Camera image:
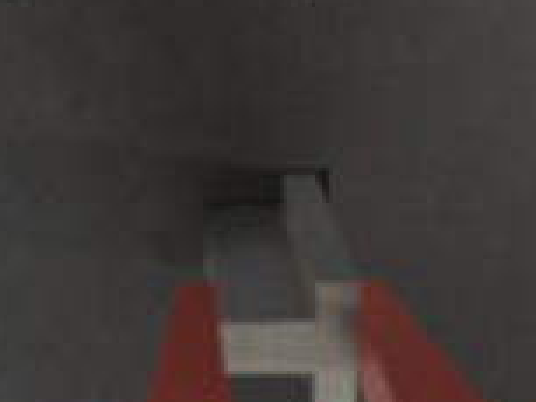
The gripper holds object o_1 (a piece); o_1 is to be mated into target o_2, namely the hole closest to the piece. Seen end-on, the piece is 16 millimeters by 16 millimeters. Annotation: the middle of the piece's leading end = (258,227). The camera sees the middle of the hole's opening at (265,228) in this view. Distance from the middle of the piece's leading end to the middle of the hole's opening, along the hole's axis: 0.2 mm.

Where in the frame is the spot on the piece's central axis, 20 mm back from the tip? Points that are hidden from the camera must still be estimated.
(273,287)

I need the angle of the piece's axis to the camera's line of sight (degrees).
23.5°

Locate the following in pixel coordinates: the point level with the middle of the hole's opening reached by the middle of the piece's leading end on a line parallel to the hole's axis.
(258,226)

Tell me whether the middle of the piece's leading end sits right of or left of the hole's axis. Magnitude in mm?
Left, 1 mm

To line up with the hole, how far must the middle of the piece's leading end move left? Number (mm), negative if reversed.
-1

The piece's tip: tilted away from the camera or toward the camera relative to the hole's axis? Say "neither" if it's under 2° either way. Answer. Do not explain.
neither
